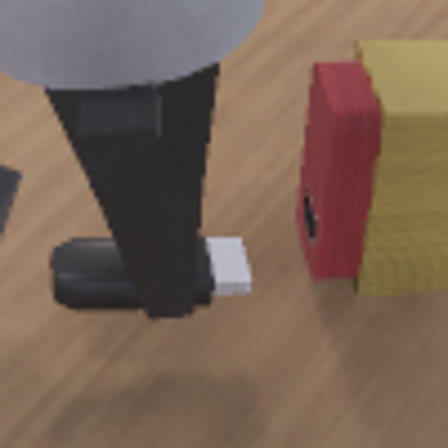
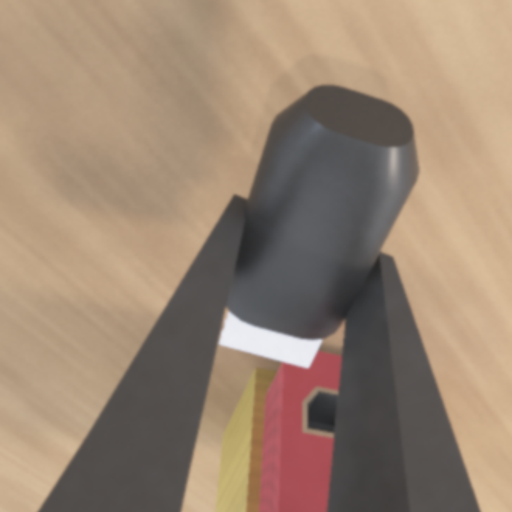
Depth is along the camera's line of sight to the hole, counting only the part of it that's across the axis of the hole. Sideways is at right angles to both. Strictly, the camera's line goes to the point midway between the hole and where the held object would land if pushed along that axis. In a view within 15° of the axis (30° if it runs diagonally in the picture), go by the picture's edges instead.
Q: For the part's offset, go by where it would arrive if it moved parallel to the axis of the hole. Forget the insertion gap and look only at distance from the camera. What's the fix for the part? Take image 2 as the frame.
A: Move it away from the camera.

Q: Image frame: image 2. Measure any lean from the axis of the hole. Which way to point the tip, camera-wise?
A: Toward the camera.

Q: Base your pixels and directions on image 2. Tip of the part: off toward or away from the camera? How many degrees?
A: Away, 7°

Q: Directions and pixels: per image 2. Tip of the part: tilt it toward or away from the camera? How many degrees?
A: Toward, 7°

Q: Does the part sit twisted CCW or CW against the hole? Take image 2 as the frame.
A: It sits twisted 6° CW.

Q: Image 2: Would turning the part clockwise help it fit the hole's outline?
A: No.

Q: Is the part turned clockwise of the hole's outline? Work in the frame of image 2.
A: Yes.

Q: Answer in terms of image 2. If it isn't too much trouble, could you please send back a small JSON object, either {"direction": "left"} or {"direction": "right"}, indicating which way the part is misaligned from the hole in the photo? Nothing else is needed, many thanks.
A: {"direction": "left"}

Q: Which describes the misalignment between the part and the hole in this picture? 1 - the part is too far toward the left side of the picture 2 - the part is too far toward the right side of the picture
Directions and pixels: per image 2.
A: 1

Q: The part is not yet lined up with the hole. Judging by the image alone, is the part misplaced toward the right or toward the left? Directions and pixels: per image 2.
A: Toward the left
